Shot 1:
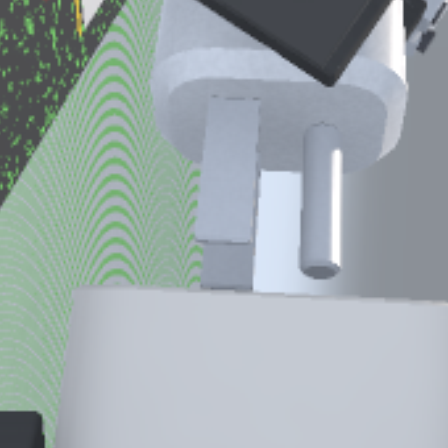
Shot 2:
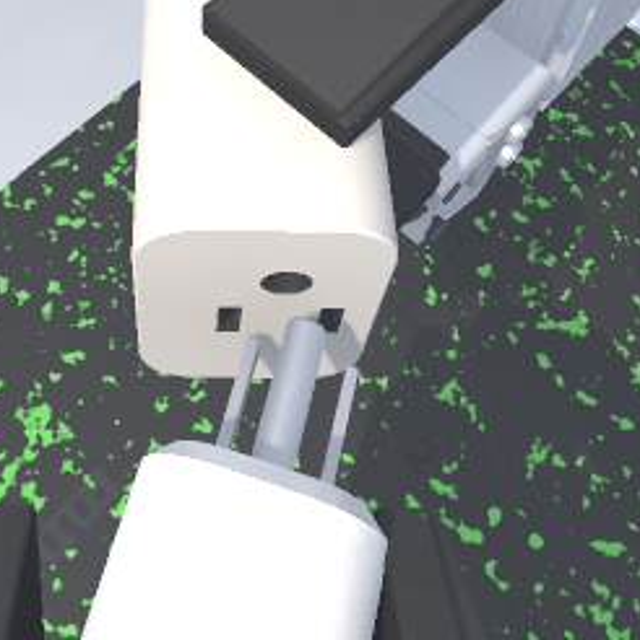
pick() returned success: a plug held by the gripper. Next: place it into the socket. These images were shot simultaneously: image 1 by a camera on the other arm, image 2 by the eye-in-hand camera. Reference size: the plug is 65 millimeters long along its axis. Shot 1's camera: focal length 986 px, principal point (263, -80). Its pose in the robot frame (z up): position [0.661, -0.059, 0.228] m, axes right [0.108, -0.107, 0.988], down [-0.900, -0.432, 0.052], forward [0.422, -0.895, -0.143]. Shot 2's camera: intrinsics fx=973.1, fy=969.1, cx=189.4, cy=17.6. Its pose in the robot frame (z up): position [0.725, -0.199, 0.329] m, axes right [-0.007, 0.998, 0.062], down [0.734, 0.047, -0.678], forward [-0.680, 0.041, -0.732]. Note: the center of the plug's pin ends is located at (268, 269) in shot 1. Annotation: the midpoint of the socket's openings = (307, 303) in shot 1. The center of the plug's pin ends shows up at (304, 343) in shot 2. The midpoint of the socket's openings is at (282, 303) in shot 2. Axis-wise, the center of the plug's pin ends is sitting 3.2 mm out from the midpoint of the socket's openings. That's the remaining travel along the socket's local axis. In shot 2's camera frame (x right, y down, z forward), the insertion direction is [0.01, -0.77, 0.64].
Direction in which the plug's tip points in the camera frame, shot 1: [-0.06, 0.73, -0.68]
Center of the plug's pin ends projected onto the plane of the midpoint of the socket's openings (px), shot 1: (267, 299)
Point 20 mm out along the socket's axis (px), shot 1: (313, 132)
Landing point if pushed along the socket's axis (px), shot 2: (303, 318)

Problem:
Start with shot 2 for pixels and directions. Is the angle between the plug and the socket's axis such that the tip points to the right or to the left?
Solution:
Right

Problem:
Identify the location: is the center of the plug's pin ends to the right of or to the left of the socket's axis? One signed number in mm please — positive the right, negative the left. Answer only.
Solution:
2
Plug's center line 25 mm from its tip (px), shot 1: (279, 86)

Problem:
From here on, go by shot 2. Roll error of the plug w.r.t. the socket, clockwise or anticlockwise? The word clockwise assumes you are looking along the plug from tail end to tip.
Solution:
Anticlockwise
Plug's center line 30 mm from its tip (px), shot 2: (235, 608)

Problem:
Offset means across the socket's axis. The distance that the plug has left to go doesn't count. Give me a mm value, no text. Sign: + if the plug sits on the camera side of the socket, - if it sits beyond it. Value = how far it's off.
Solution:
-5

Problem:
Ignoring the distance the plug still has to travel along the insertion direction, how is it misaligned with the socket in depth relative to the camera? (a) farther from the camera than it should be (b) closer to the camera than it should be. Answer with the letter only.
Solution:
a
